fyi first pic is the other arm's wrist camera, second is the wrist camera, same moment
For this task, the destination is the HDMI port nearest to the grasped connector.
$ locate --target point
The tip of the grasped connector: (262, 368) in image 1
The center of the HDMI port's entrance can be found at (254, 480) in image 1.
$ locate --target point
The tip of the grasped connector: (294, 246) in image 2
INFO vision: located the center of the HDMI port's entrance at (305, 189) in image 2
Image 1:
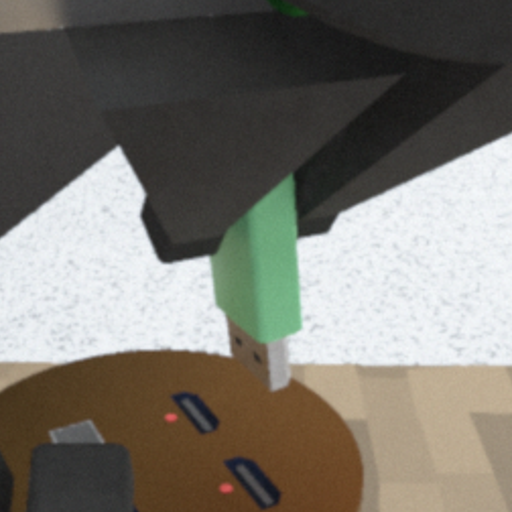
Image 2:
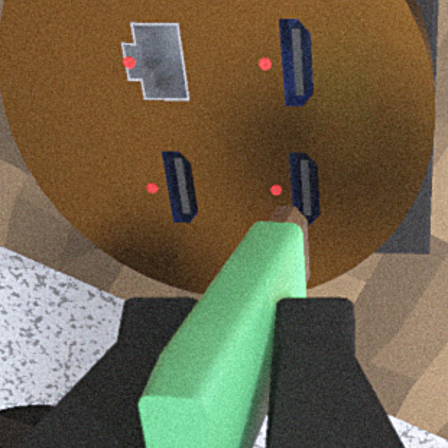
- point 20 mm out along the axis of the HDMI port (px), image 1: (255, 383)
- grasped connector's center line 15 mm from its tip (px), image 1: (254, 282)
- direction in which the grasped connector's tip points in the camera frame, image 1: [0.12, 0.83, 0.54]
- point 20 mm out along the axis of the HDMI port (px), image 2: (288, 241)
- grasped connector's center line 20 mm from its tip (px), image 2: (260, 311)
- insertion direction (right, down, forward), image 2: [0.04, -0.50, 0.86]
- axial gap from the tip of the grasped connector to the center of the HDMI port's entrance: 22.2 mm
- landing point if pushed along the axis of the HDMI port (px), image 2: (312, 188)
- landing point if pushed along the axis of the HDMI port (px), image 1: (261, 477)
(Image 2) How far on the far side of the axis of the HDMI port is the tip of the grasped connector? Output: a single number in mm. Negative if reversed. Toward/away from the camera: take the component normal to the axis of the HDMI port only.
-0.7
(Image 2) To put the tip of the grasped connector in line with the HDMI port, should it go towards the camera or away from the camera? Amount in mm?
0.7 mm away
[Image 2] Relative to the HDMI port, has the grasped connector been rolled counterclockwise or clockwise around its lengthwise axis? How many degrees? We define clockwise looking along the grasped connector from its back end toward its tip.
0 deg
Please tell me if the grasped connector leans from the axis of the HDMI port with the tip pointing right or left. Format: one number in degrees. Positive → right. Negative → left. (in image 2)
5
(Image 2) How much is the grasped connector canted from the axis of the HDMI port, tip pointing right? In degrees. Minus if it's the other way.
5
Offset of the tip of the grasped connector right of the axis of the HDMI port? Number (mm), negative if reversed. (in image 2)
1.3
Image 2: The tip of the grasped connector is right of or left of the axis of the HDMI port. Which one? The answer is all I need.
right
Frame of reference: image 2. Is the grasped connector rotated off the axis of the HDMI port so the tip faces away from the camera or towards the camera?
away
